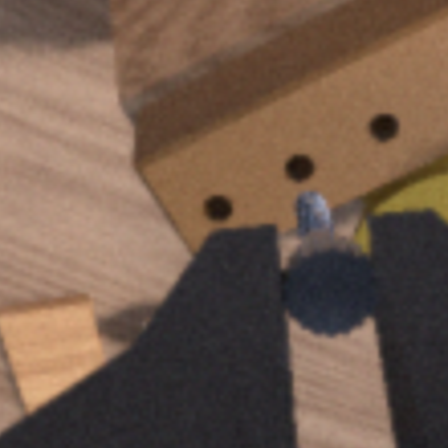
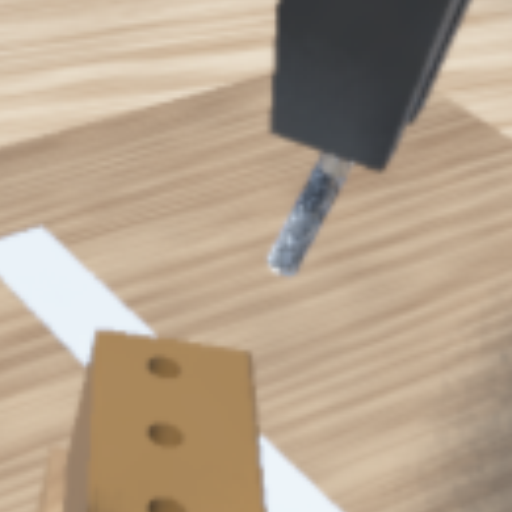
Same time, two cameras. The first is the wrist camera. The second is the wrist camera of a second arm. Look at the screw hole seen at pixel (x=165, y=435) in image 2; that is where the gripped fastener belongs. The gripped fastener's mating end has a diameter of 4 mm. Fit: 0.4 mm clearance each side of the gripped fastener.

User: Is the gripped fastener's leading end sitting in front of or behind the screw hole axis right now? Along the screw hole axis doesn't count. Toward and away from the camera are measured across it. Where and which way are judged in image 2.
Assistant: in front

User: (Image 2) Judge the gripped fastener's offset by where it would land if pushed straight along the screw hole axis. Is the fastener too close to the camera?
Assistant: Yes.

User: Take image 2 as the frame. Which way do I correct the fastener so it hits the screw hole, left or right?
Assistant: left

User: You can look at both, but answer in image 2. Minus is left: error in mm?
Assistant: 9 mm

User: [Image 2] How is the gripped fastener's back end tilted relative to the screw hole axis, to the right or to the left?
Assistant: right

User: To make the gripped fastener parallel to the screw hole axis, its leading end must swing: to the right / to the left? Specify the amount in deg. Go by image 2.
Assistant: right, 11°

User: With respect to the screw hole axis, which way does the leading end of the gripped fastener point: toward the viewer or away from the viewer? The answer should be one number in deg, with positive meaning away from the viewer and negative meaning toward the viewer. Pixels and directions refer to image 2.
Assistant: +2
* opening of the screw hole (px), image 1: (299, 168)
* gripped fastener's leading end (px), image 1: (310, 205)
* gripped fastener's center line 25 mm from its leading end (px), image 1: (328, 277)
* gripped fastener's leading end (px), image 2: (281, 266)
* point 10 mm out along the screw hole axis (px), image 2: (181, 368)
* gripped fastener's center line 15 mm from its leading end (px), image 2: (332, 167)
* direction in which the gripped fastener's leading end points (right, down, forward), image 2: [-0.39, 0.85, 0.35]
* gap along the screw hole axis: 28 mm
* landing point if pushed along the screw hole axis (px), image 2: (232, 458)
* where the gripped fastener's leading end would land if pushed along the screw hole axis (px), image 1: (290, 116)

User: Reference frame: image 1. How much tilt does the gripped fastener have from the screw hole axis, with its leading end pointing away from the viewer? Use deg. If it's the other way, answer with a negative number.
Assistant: +11

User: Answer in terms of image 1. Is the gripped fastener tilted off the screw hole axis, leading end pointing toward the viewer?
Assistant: no
